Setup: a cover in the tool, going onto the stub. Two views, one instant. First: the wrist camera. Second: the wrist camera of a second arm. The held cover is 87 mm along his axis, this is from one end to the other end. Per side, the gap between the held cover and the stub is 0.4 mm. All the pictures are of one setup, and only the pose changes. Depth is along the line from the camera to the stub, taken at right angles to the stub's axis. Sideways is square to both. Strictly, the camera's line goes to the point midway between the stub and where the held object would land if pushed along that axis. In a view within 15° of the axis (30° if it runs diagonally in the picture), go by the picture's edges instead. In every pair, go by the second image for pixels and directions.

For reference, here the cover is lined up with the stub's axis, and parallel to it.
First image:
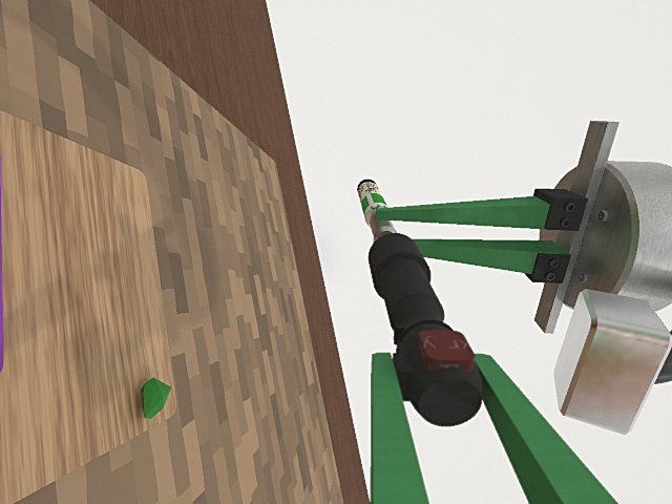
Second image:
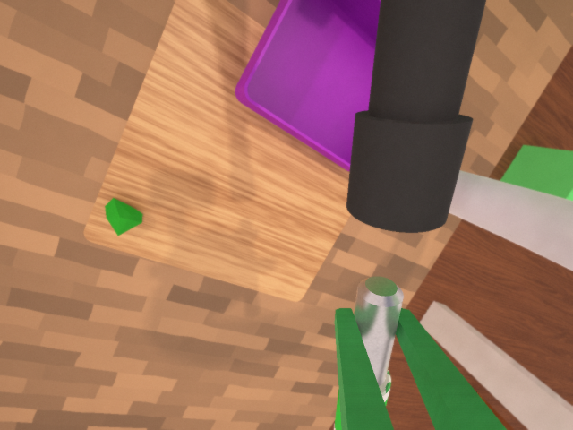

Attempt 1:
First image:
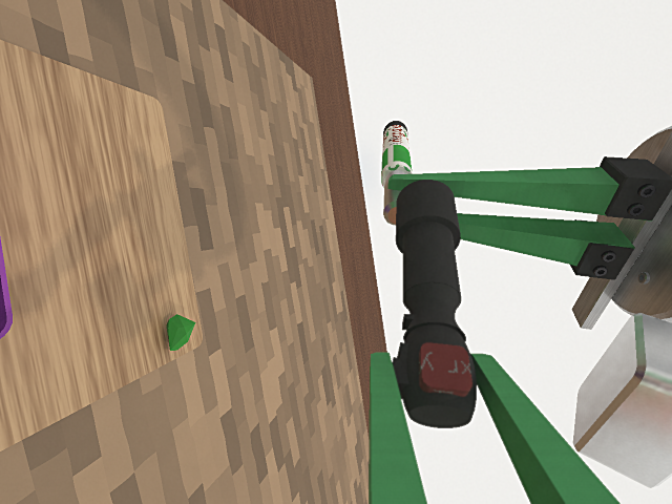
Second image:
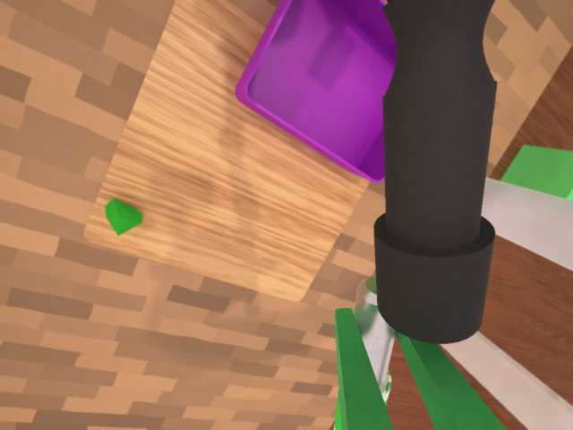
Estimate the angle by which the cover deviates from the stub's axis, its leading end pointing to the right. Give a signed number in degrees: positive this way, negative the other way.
9
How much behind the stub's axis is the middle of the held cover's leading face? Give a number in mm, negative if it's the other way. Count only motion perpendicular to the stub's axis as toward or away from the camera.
-6
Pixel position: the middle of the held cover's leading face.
(426, 305)
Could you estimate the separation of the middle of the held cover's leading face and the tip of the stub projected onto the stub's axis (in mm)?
2

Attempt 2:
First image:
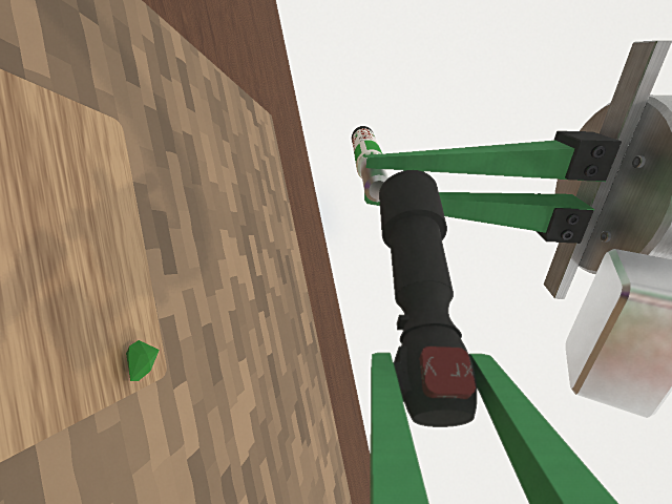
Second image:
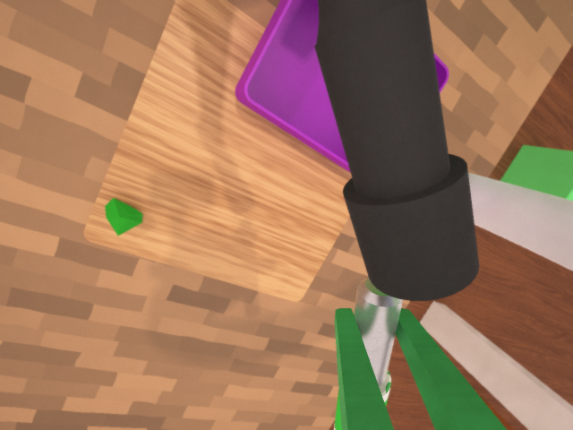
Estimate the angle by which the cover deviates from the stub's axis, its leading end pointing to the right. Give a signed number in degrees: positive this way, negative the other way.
19
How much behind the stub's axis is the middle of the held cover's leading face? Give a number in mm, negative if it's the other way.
-8
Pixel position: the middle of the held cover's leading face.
(419, 265)
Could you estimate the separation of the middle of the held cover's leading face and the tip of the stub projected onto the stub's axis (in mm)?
15

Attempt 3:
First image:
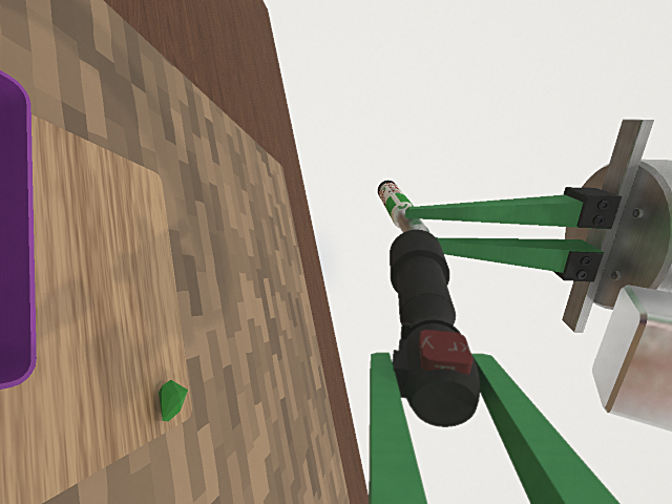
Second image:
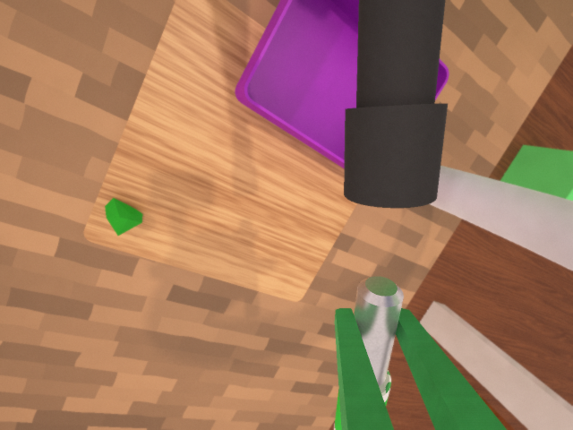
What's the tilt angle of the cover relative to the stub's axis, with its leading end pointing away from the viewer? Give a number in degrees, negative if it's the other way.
-6
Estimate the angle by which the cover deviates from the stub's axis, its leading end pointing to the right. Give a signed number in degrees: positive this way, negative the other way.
5
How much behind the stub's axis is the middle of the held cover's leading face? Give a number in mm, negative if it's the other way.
7
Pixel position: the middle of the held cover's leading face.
(388, 195)
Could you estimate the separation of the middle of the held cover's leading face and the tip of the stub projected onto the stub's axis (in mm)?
25

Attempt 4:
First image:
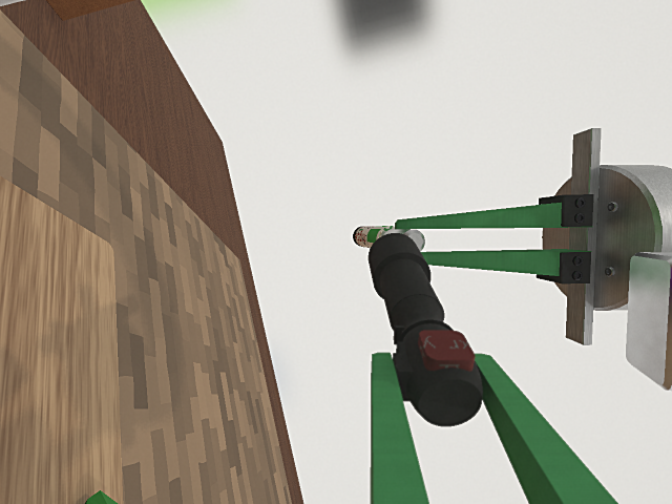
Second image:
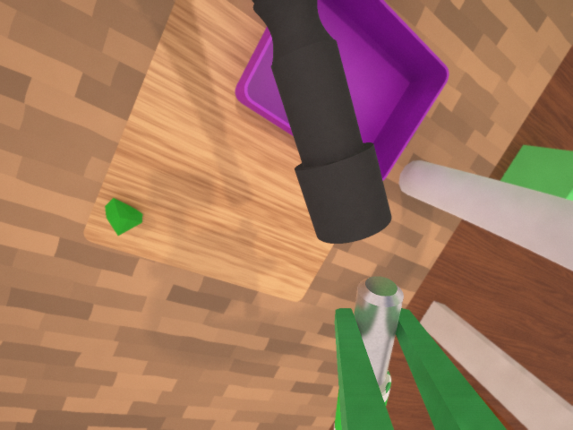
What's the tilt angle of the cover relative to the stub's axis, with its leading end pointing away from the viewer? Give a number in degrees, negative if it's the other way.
-2
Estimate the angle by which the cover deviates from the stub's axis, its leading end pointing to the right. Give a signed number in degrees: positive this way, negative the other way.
21
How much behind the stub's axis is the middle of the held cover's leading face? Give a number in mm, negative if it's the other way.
12
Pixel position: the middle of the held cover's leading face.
(352, 225)
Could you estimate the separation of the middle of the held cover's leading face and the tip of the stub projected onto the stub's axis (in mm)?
12

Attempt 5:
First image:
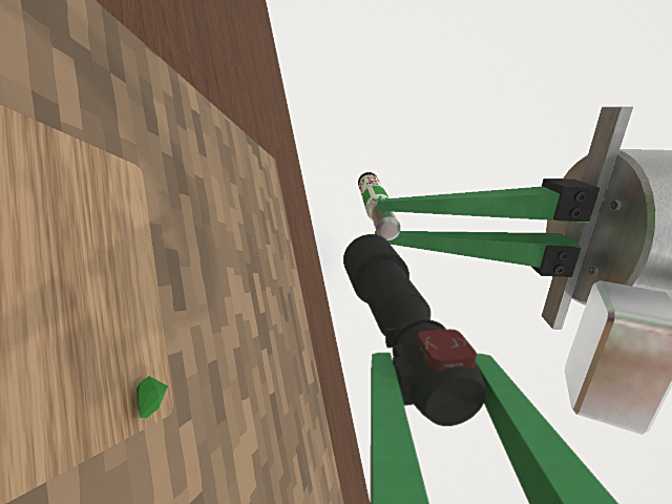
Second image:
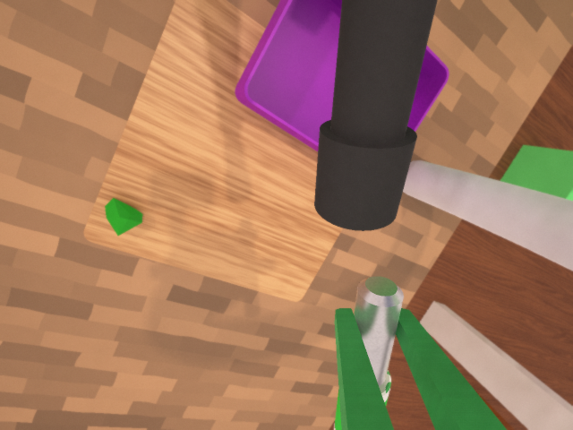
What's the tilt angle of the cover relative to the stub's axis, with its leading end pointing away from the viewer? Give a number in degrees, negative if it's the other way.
8
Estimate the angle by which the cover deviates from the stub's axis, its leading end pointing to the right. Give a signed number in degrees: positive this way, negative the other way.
-3
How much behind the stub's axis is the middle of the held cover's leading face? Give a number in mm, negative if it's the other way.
9
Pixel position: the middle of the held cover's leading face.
(354, 206)
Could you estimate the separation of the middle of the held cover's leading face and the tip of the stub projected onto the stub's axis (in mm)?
19
